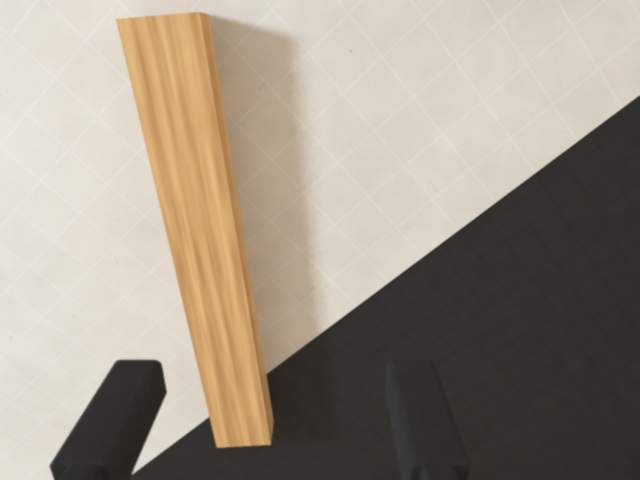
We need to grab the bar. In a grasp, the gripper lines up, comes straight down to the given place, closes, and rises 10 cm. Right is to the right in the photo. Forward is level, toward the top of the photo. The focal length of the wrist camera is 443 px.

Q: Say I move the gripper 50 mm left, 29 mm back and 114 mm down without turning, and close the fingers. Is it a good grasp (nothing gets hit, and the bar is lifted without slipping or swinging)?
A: No

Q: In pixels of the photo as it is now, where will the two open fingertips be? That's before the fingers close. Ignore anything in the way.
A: (145, 264) and (248, 263)

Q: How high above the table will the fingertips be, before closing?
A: -14 mm

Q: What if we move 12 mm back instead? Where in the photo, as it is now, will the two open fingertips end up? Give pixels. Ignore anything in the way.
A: (172, 414) and (382, 414)

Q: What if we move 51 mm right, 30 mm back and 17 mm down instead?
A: (370, 416) and (543, 416)

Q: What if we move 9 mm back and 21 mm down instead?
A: (193, 351) and (373, 351)

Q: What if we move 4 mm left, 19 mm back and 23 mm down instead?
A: (183, 374) and (356, 374)
